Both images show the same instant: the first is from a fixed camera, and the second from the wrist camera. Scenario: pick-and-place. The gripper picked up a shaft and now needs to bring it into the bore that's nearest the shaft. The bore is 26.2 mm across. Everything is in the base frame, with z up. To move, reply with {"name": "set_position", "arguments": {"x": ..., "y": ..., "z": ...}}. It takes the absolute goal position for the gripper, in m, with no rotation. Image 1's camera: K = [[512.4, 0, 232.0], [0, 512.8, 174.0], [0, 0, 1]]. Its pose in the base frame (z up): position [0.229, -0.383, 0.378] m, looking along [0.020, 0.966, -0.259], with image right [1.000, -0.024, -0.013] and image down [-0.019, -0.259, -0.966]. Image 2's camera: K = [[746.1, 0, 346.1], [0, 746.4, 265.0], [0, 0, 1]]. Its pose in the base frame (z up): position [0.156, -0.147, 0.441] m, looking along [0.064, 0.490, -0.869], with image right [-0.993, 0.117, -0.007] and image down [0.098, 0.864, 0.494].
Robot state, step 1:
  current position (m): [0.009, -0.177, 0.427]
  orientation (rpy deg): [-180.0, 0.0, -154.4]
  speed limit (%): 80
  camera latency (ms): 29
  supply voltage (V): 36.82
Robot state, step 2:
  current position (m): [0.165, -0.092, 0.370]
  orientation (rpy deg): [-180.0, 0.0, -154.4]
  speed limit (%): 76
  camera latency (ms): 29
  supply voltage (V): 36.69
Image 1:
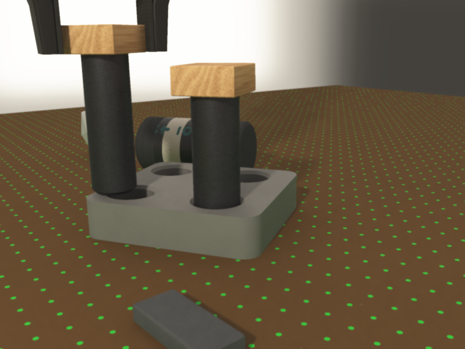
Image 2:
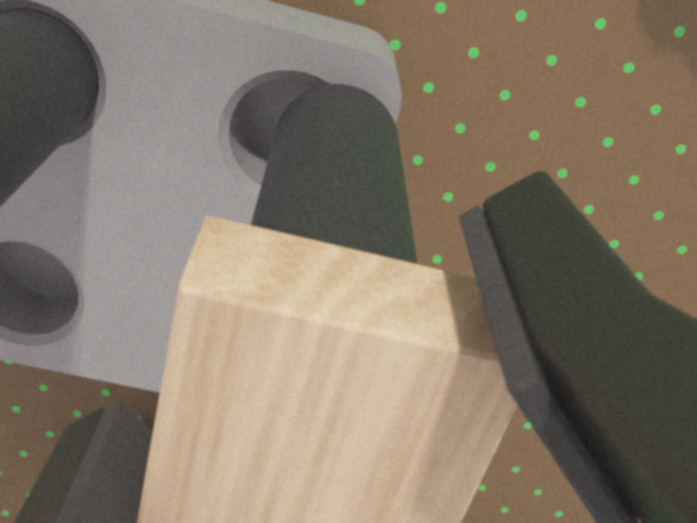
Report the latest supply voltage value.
36.69 V

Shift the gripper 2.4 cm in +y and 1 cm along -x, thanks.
{"name": "set_position", "arguments": {"x": 0.155, "y": -0.068, "z": 0.370}}
